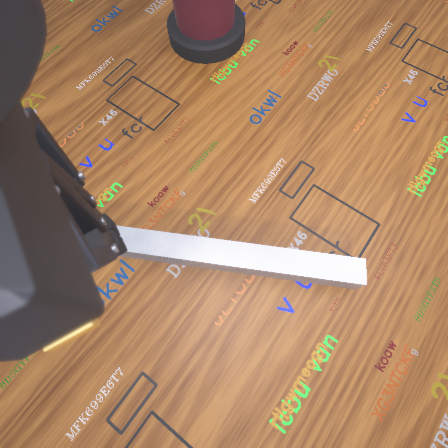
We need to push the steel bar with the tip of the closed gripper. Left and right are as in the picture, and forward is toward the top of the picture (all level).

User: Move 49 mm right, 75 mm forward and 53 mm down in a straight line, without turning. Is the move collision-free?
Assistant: Yes
